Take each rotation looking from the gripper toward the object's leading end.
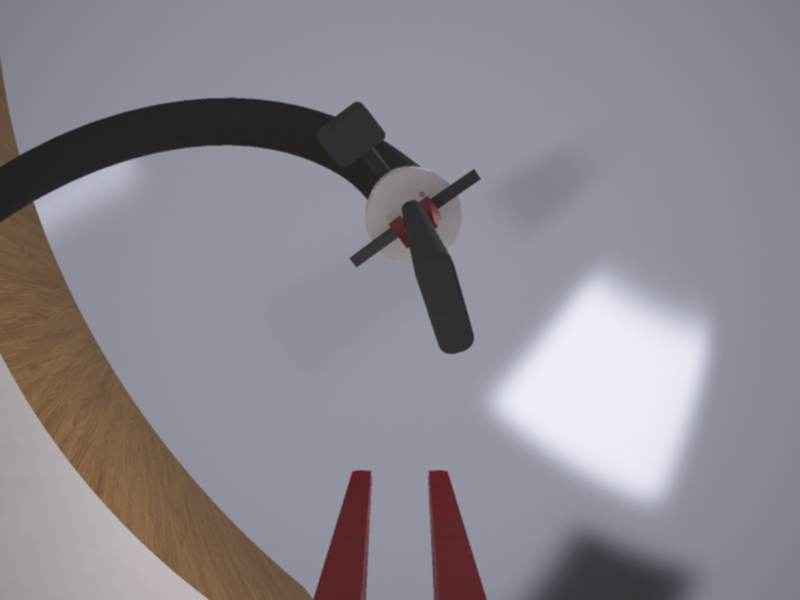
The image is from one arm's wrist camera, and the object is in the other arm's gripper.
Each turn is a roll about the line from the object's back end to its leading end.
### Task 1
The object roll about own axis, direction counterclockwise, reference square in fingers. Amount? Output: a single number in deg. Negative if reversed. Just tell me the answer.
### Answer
18
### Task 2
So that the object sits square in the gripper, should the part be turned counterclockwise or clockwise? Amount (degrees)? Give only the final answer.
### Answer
Clockwise, 18°
